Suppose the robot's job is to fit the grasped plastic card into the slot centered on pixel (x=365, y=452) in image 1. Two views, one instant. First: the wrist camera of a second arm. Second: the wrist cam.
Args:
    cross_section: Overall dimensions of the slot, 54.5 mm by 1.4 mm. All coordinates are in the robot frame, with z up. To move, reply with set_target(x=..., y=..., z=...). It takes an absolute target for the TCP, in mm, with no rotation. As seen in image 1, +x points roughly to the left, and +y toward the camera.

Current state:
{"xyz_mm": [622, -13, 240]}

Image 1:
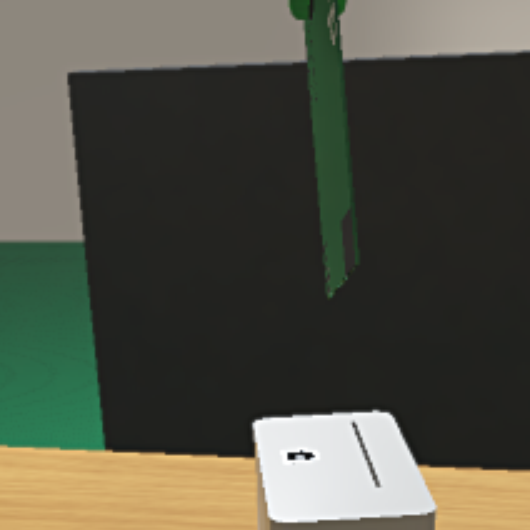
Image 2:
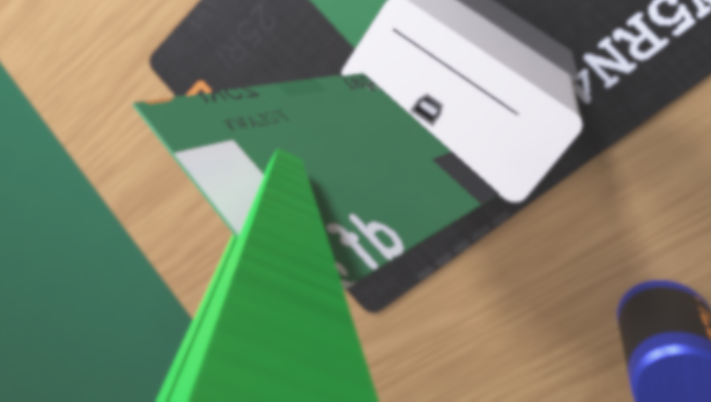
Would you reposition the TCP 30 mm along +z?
set_target(x=622, y=-13, z=270)
